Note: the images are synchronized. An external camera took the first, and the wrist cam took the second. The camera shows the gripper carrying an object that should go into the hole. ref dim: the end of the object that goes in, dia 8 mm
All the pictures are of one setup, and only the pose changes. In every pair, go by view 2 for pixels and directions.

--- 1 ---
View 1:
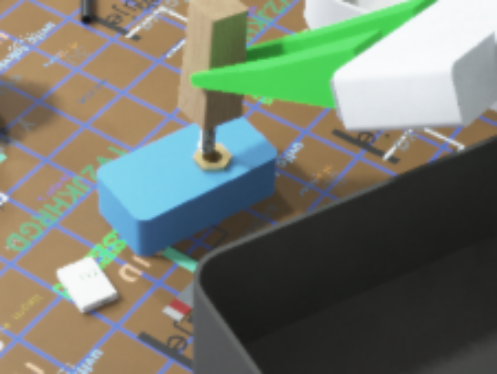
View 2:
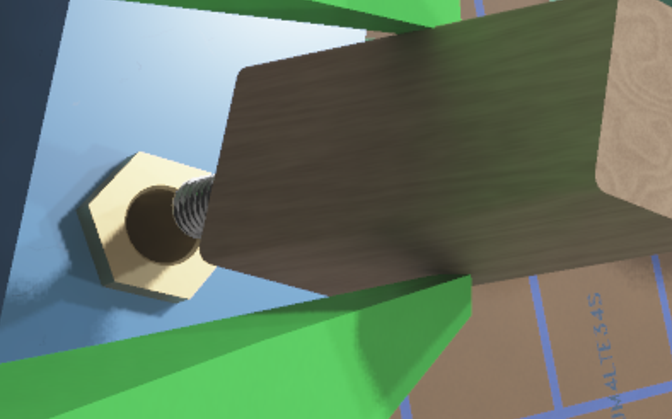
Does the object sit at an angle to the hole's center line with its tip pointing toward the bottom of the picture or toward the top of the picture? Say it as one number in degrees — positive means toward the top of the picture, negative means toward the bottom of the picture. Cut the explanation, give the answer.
6.2
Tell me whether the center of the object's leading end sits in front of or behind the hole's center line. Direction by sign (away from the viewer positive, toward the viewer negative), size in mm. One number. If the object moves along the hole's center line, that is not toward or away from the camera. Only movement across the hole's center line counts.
2.8
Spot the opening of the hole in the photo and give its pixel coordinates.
[164, 225]
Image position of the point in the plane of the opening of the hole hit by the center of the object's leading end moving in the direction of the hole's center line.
[183, 215]

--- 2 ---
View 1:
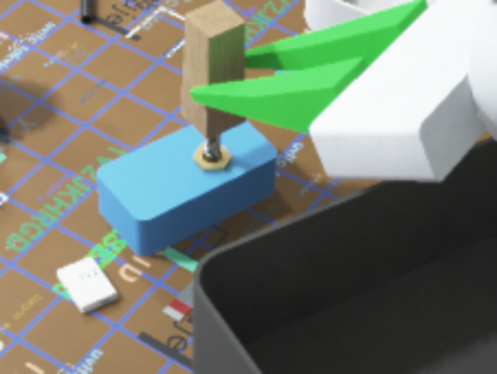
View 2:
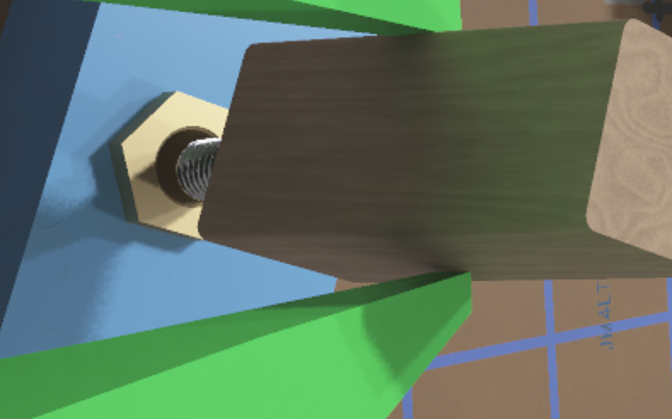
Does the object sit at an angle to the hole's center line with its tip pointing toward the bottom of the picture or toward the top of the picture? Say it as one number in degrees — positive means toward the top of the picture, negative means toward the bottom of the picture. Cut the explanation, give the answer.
0.0
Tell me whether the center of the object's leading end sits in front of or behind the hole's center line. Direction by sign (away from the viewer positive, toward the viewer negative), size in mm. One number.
0.2
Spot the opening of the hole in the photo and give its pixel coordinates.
[193, 166]
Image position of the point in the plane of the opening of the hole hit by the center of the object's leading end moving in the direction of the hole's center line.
[195, 170]
